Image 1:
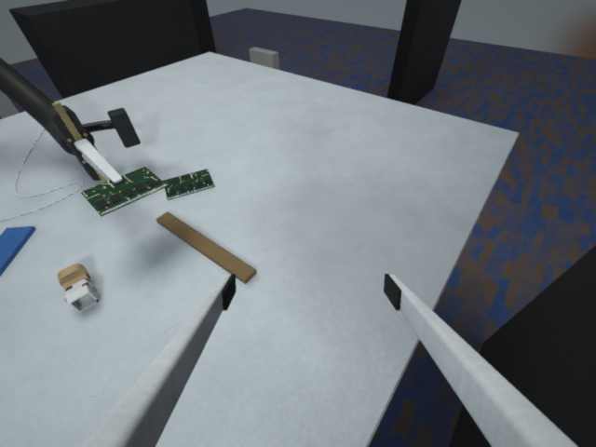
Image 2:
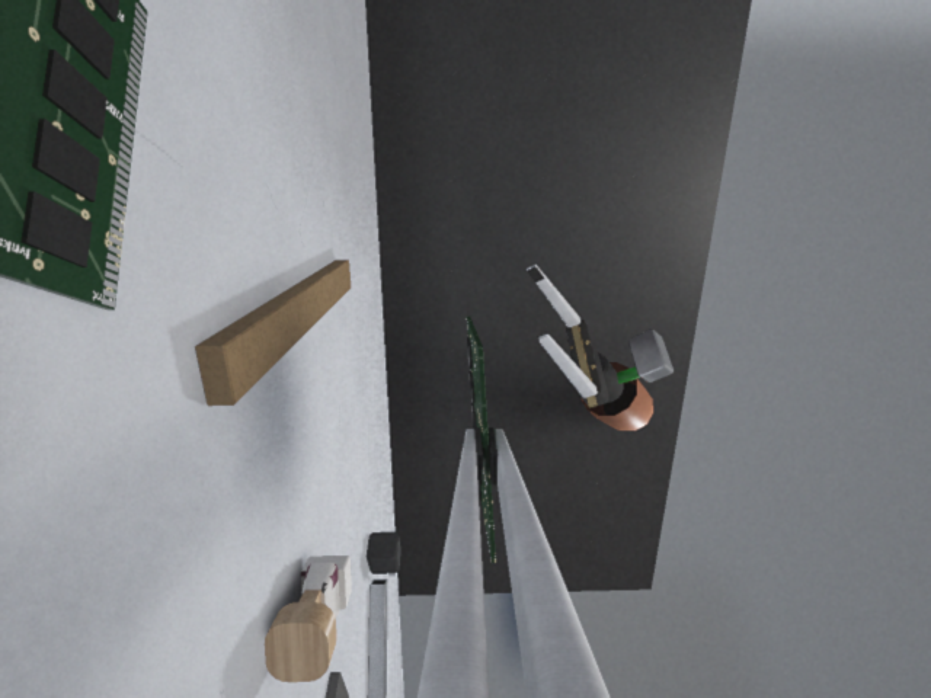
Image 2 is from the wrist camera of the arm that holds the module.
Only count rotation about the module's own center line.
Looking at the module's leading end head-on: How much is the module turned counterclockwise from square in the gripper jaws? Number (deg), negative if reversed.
-4
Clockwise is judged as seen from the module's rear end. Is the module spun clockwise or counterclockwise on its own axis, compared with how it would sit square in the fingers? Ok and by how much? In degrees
counterclockwise, 4 degrees
